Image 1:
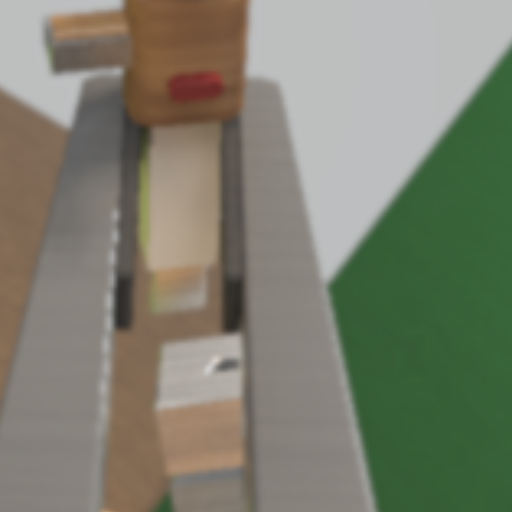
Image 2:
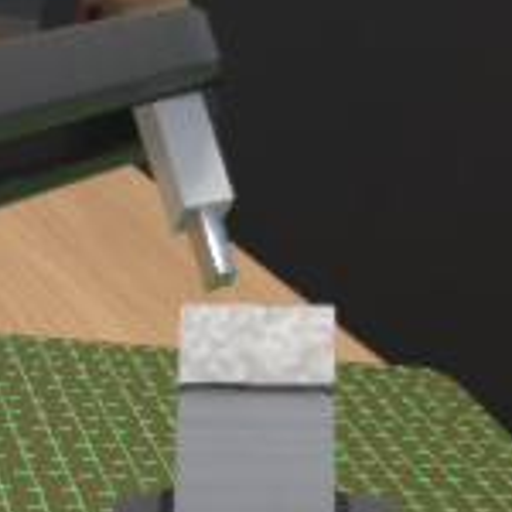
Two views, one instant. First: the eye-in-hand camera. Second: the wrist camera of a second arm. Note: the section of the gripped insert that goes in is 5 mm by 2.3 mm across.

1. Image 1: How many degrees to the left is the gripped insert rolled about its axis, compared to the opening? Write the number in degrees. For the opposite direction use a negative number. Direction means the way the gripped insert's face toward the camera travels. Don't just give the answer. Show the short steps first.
Across its leading end, its midline runs from (150, 305) to (201, 299)
Matched to the opening, that would run from (150, 301) to (202, 302)
So it's rolled about 12° to the right
Final answer: -12
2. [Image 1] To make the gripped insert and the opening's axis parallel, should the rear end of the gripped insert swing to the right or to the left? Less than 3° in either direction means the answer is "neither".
left
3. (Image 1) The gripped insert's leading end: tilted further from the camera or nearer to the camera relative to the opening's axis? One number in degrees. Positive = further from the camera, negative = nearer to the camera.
19
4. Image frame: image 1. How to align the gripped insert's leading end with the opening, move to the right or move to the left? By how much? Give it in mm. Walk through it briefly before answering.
Leading end at (176, 302), opening at (235, 362)
Gap along the axis ≈ 8.7 mm
Pushed straight in, it lands at (191, 384)
Its miss has a component of 46.9 px to the left
Scale that way ≈ 10.37 px/mm
Offset = 46.9 / 10.37 = 4.5 mm
Final answer: right, 4.5 mm
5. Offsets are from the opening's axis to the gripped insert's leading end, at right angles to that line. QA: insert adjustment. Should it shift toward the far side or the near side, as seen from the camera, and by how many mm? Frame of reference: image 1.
Far side, 2.7 mm
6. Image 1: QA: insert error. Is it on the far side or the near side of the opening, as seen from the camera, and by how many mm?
Near side, 2.7 mm
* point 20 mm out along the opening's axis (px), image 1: (201, 172)
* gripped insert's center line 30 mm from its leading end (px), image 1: (184, 36)
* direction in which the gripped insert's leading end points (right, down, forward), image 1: [-0.01, 0.82, 0.57]
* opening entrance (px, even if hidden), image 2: (256, 344)
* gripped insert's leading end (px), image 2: (222, 281)
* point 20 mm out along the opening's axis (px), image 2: (258, 151)
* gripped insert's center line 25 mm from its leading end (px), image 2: (146, 38)
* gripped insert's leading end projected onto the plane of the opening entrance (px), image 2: (221, 366)
